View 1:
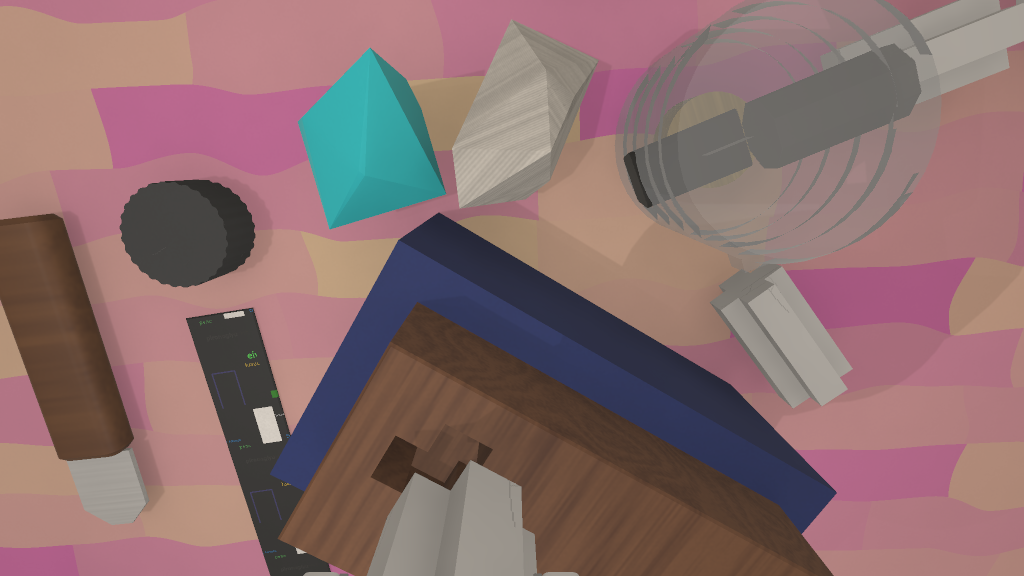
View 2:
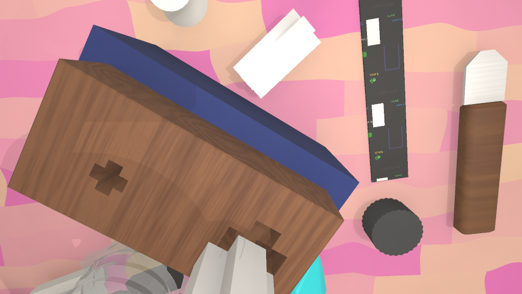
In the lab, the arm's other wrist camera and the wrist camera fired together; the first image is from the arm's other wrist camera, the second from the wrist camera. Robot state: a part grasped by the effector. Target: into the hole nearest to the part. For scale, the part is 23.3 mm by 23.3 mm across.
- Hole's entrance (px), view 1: (438, 485)
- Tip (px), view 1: (461, 525)
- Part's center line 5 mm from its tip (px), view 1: (458, 546)
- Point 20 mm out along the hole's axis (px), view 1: (419, 566)
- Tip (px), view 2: (233, 270)
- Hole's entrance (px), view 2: (251, 253)
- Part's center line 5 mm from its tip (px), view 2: (232, 281)
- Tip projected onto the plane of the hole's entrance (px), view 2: (236, 251)
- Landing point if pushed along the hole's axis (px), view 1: (466, 488)
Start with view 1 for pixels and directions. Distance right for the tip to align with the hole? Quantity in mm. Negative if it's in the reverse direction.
-5.4
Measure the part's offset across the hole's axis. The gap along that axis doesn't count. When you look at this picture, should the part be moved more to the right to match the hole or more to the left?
left
